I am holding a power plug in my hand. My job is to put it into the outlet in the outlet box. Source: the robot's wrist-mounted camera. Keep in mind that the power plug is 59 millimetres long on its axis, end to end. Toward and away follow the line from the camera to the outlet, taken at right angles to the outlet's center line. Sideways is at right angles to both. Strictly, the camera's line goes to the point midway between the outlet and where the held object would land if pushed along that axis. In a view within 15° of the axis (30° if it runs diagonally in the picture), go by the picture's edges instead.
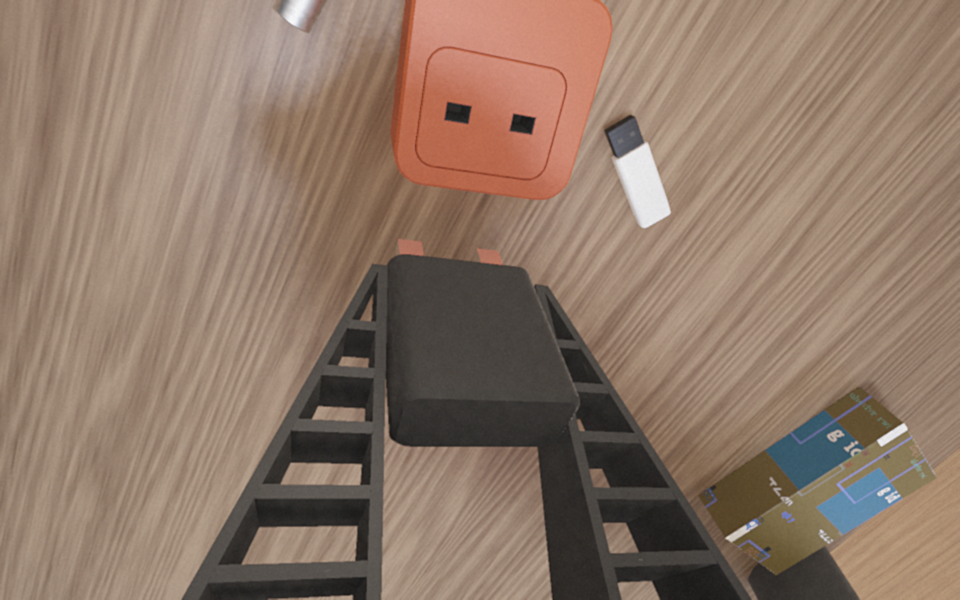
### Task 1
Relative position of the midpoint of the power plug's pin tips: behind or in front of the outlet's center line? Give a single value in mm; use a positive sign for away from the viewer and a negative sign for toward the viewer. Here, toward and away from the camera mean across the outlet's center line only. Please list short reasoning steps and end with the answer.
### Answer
Tip at [447, 250], outlet at [490, 118]
Gap along the axis ≈ 41.7 mm
Pushed straight in, it lands at [430, 195]
Its miss has a component of 37.6 px away from the viewer
Scale that way ≈ 2.92 px/mm
Offset = 37.6 / 2.92 = 12.9 mm
Answer: 12.9

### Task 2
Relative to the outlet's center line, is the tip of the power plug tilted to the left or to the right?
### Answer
right

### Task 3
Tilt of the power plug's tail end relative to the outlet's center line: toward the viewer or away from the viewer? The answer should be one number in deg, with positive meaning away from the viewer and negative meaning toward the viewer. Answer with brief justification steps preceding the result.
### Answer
If it were straight, the power plug would be seen about 28° from end-on
It's seen about 36° from end-on
Its tail end leans 36 - 28 = 8° away from the viewer, so its tip points toward the viewer
Answer: 8
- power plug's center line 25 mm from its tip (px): [461, 309]
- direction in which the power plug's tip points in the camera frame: [-0.18, -0.64, 0.74]
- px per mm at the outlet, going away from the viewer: 3.1
